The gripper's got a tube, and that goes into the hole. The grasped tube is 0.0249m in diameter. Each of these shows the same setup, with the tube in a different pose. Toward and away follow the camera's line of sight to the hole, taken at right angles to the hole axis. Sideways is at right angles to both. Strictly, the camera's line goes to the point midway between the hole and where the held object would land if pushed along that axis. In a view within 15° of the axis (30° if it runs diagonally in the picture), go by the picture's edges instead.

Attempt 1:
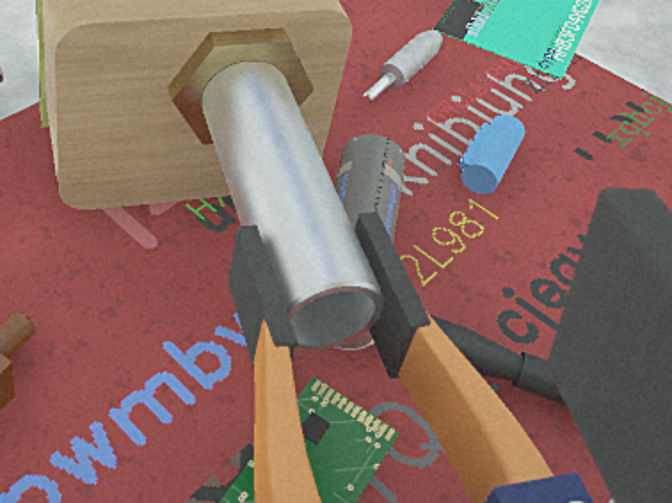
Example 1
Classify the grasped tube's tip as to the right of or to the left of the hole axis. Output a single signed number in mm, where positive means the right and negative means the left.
0.0
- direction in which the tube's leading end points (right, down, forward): [-0.21, -0.66, 0.72]

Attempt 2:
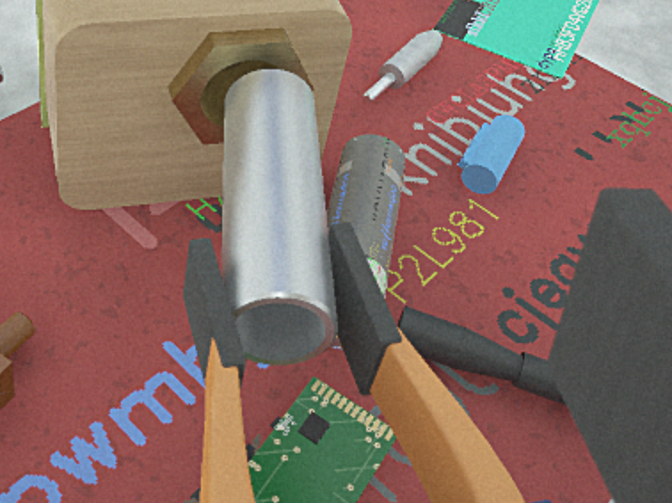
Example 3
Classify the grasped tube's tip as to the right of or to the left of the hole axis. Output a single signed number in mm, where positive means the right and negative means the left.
5.5
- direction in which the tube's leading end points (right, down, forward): [0.04, -0.64, 0.77]

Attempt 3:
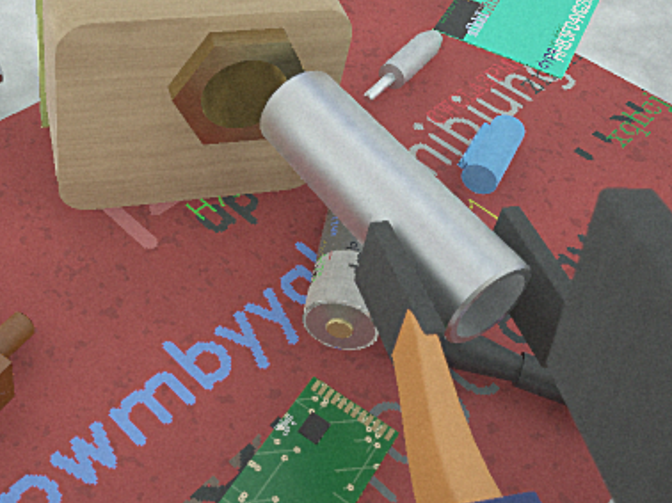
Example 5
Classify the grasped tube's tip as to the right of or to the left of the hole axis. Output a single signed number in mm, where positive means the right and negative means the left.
12.4
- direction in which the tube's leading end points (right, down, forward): [-0.50, -0.59, 0.63]

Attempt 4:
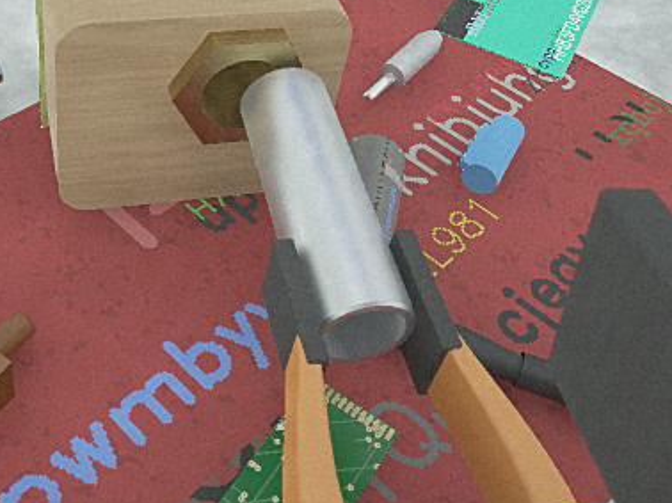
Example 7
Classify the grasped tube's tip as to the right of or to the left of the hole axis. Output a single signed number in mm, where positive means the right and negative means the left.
9.5
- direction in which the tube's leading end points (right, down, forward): [-0.16, -0.70, 0.70]

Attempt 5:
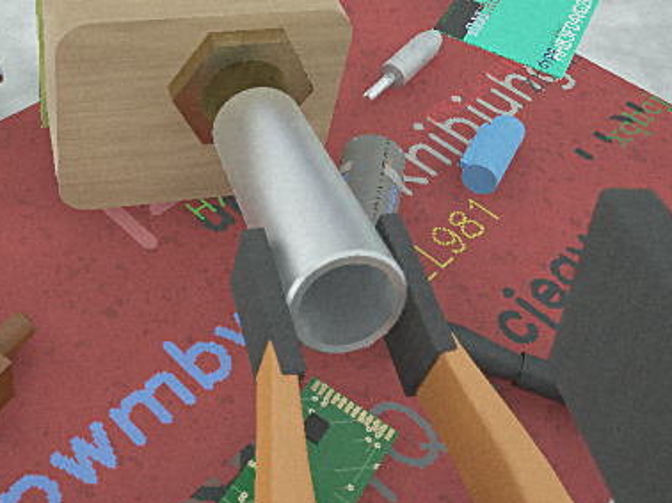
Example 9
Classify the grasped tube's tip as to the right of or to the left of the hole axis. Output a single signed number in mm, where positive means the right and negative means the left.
0.0
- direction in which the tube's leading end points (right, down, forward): [-0.16, -0.43, 0.89]

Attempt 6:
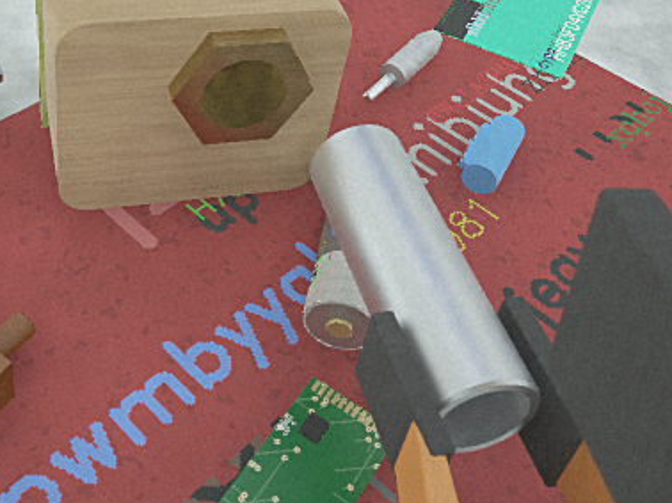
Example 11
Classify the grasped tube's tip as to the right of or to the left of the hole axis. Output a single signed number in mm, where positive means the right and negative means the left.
20.3
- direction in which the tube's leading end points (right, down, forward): [-0.19, -0.63, 0.76]

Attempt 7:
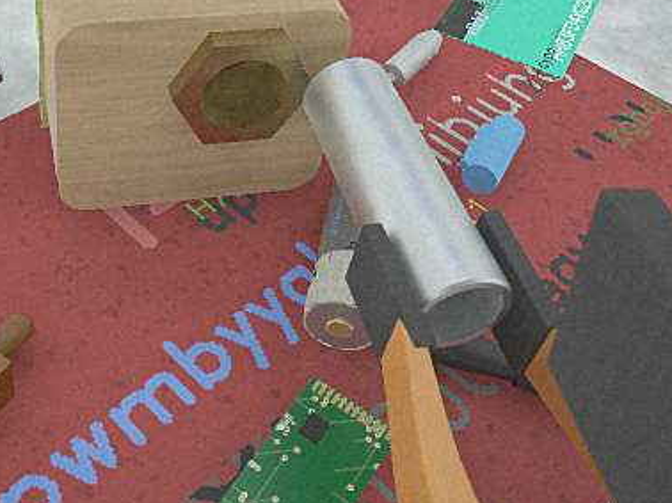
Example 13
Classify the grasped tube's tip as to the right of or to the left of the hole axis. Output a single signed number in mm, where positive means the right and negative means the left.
26.0
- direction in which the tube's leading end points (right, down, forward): [-0.21, -0.66, 0.72]

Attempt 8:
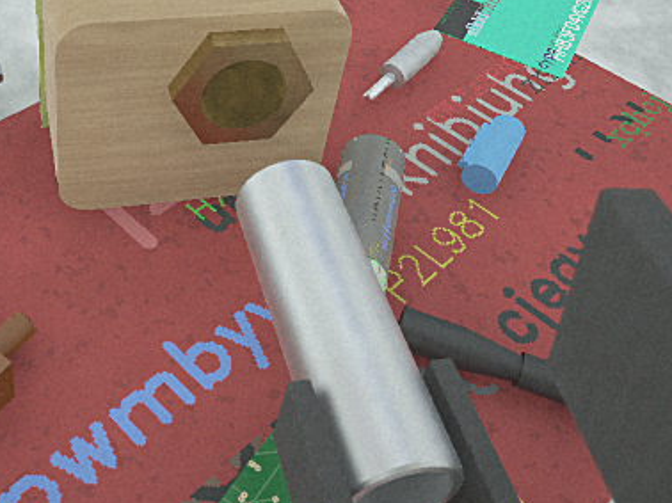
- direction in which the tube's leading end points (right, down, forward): [-0.21, -0.66, 0.72]
